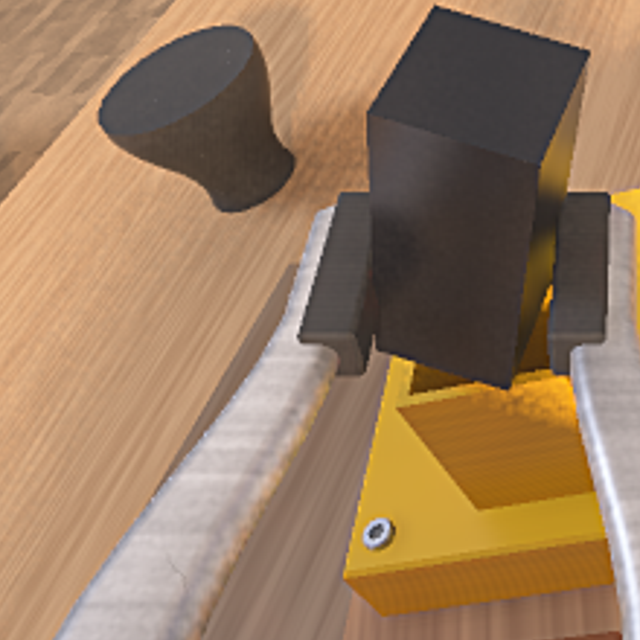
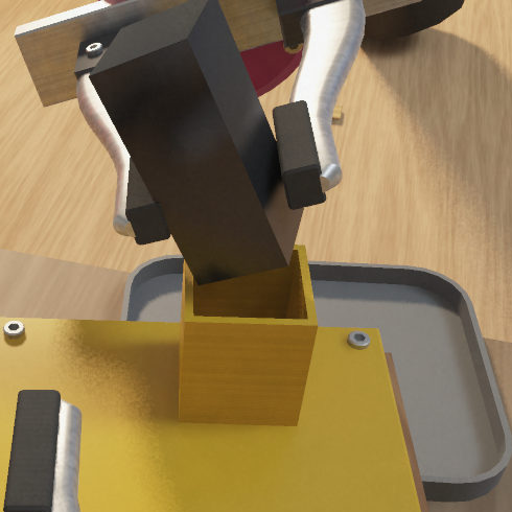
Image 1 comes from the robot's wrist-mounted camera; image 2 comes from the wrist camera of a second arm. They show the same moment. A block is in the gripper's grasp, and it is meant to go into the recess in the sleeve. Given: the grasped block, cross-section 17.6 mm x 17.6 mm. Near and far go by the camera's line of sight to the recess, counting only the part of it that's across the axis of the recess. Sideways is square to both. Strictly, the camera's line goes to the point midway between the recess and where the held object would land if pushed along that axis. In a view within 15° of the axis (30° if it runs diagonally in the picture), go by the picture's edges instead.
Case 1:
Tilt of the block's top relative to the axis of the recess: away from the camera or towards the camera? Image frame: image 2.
away
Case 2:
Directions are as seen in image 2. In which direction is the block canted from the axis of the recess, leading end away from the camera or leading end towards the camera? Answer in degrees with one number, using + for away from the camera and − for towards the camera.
-3
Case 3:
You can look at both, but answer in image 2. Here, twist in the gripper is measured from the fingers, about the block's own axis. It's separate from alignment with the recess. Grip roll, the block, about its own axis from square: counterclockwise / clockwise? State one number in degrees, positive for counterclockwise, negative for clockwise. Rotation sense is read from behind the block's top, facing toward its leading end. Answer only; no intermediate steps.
-14
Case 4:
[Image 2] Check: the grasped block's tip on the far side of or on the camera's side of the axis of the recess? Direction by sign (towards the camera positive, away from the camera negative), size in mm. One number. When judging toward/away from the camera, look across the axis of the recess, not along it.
-3
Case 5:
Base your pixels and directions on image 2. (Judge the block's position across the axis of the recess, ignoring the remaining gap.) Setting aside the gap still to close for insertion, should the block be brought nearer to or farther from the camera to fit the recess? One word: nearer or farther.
nearer
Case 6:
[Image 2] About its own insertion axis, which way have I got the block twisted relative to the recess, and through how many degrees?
Clockwise, through 14 degrees.
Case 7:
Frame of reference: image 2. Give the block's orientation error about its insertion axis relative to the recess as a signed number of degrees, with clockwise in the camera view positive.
14°
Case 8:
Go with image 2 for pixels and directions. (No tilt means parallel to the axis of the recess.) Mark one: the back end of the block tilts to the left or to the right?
left
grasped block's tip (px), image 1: [467, 315]
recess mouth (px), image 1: [488, 320]
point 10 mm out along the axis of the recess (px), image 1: [458, 273]
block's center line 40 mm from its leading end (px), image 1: [482, 100]
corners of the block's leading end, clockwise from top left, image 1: [428, 246], [551, 283], [509, 392], [375, 350]
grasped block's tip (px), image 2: [251, 247]
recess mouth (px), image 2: [247, 281]
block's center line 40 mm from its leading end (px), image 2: [159, 50]
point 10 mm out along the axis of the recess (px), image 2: [253, 237]
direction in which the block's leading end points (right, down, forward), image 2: [0.45, 0.71, 0.55]
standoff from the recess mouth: 5 mm
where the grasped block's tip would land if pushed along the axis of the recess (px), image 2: [248, 270]
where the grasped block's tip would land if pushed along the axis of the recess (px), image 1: [483, 340]
